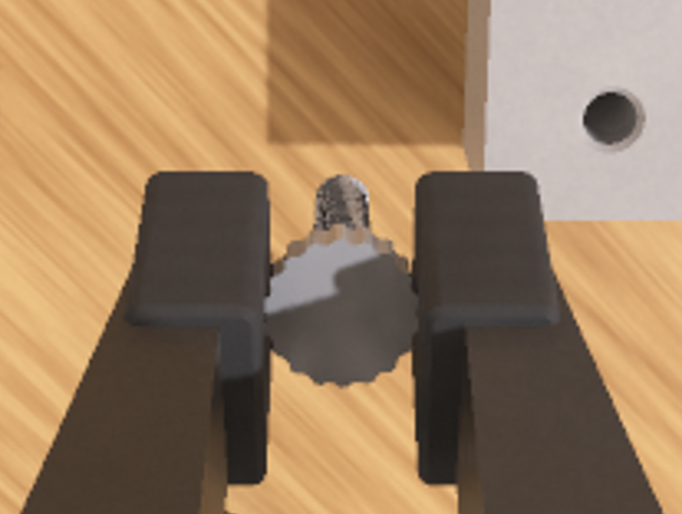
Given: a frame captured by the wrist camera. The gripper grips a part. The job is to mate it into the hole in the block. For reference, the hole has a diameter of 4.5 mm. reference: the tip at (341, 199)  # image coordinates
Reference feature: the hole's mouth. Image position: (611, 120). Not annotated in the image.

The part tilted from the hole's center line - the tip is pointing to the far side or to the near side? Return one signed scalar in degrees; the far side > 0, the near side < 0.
0
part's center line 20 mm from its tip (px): (341, 295)
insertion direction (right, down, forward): [0.00, -0.32, 0.95]
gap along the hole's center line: 18 mm
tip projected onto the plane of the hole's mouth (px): (341, 134)
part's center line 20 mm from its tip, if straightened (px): (341, 295)
